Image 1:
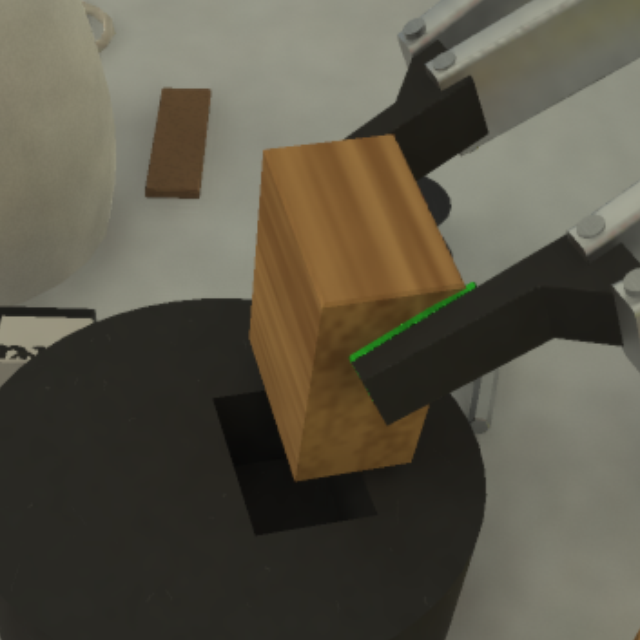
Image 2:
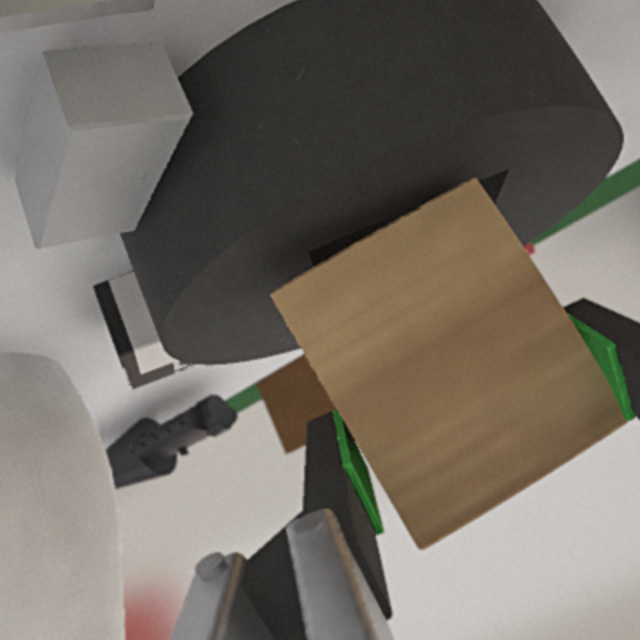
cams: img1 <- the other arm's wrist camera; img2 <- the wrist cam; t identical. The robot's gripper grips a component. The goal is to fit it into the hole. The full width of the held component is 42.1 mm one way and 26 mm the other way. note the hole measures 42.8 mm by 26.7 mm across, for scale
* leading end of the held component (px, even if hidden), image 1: (326, 399)
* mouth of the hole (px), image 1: (291, 453)
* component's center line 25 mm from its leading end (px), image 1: (341, 317)
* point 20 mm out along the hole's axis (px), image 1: (296, 385)
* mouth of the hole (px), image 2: (408, 231)
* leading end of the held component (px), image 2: (374, 255)
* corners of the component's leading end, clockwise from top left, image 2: (272, 291), (470, 178), (457, 226), (289, 323)
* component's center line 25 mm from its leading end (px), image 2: (444, 366)
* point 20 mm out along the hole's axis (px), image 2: (450, 317)
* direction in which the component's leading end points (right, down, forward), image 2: [-0.49, -0.85, 0.17]
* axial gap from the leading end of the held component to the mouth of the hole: 5 mm
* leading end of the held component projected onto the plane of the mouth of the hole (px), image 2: (363, 233)
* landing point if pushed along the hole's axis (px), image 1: (325, 415)
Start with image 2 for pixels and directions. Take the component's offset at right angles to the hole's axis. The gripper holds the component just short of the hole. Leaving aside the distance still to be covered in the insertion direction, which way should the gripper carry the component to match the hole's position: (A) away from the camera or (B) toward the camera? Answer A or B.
A
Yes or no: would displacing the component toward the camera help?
No
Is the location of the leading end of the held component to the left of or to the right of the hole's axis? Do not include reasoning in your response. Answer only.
left
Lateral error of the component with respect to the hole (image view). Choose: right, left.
Left
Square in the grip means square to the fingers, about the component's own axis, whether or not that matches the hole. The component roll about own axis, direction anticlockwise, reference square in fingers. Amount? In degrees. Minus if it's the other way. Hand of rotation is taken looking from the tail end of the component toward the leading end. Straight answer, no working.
-4
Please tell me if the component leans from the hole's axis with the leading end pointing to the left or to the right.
left
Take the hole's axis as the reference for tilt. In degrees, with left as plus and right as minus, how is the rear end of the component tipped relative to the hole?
-7°
